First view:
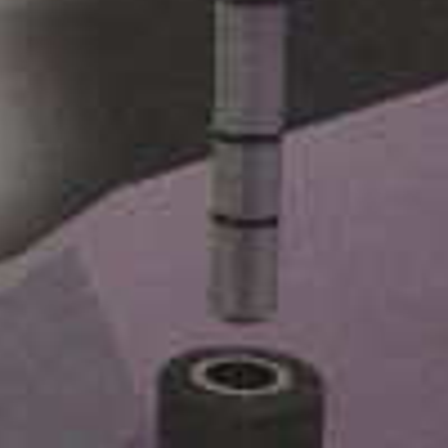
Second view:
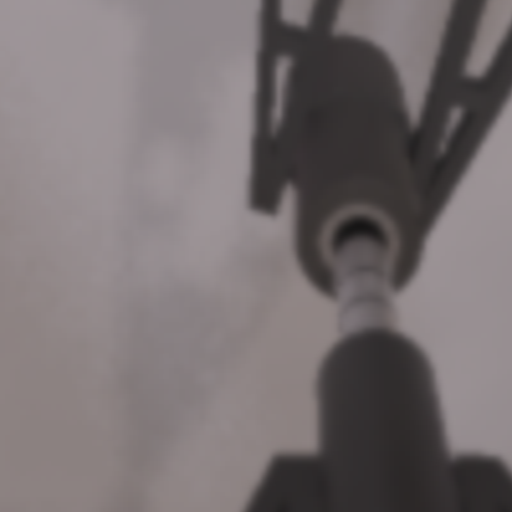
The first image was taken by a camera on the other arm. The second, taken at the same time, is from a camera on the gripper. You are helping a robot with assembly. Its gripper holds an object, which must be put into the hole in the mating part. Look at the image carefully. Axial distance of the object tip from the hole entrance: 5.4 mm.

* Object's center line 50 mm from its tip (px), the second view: (389, 499)
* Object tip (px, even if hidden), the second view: (361, 261)
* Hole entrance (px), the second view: (359, 243)
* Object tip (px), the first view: (242, 316)
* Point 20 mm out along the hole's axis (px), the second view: (368, 317)
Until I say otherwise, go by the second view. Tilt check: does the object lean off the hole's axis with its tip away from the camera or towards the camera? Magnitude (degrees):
0°
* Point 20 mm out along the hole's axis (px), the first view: (247, 159)
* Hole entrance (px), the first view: (241, 375)
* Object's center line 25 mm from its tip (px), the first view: (250, 46)
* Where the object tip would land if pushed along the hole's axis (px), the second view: (359, 243)
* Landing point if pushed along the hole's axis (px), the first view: (241, 375)
